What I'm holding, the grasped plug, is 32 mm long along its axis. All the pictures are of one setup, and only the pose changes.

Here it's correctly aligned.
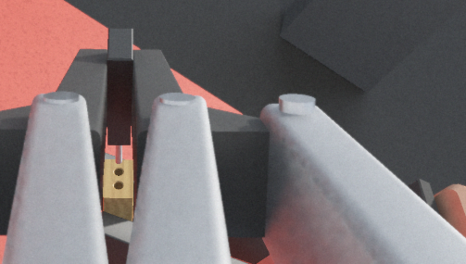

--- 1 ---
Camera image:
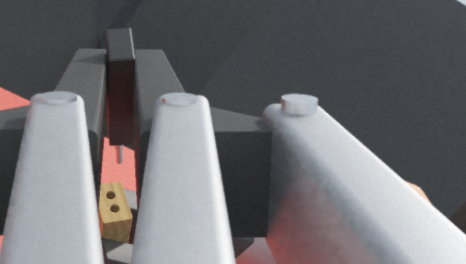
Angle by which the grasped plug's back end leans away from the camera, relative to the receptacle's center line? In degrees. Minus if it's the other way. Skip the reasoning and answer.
-4
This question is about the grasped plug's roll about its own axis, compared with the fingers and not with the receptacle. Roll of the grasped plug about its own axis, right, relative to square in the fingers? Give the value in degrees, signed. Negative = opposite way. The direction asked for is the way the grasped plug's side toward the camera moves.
+6
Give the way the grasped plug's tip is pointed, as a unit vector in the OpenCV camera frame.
[-0.03, 0.71, 0.70]

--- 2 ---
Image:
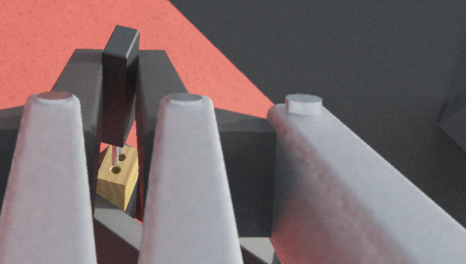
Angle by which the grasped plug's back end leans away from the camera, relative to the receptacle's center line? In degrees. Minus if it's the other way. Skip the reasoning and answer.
0
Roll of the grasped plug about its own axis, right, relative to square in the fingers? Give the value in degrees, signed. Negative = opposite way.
-17
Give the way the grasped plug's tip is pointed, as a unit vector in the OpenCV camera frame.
[-0.04, 0.74, 0.67]

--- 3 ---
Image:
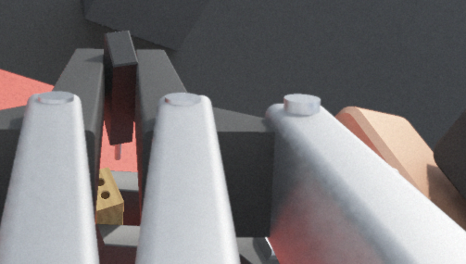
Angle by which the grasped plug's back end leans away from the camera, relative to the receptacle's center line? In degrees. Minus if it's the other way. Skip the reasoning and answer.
-3
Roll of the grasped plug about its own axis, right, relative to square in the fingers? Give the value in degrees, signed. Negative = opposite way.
+12
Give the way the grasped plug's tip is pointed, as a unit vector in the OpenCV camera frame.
[-0.06, 0.67, 0.74]

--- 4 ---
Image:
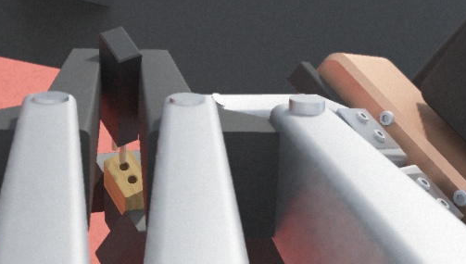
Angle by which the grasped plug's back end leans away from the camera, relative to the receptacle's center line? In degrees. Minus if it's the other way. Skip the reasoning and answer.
+3
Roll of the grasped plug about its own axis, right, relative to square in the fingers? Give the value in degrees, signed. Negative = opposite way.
+27
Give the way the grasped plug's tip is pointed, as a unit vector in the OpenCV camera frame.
[-0.03, 0.71, 0.70]
